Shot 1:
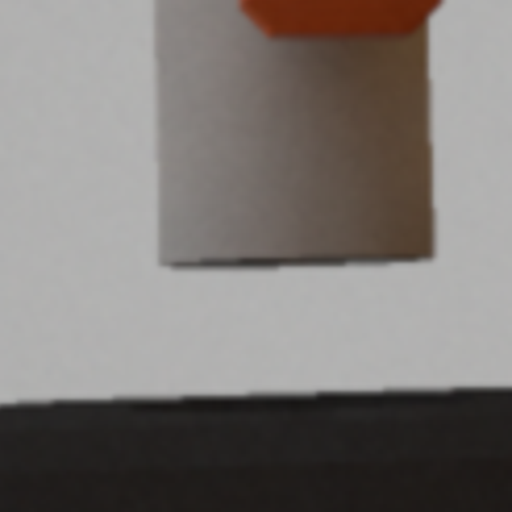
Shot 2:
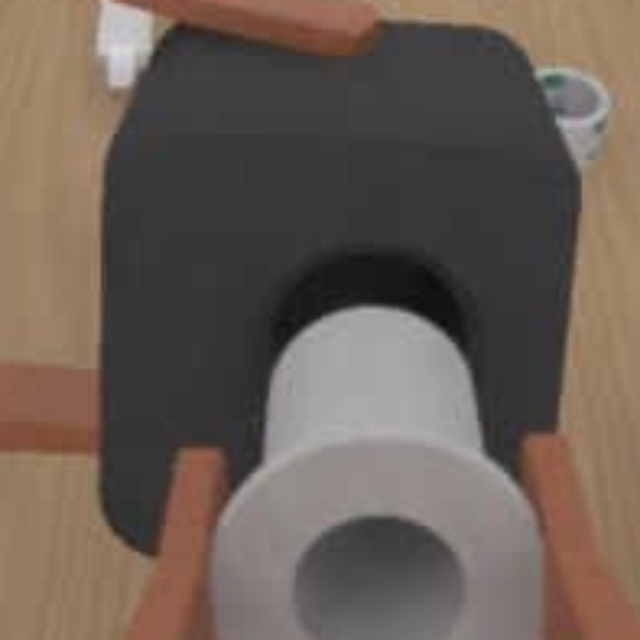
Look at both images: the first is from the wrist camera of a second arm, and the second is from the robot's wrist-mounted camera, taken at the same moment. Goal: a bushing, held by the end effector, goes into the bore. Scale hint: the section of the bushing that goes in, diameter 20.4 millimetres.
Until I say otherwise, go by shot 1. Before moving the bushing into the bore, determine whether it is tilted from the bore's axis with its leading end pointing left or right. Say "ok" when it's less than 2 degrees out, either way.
ok
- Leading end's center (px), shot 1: x=297, y=262
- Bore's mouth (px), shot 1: x=304, y=402
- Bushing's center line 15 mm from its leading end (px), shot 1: x=292, y=61
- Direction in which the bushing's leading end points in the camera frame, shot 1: [0.03, 1.00, -0.08]
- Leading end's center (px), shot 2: x=371, y=400
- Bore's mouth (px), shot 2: x=369, y=352
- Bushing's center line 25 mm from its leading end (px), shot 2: x=377, y=556
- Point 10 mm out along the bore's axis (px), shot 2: x=371, y=400
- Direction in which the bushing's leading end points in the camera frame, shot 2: [-0.02, -0.26, 0.96]
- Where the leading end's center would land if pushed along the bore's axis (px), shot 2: x=369, y=350
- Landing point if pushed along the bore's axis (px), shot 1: x=301, y=402
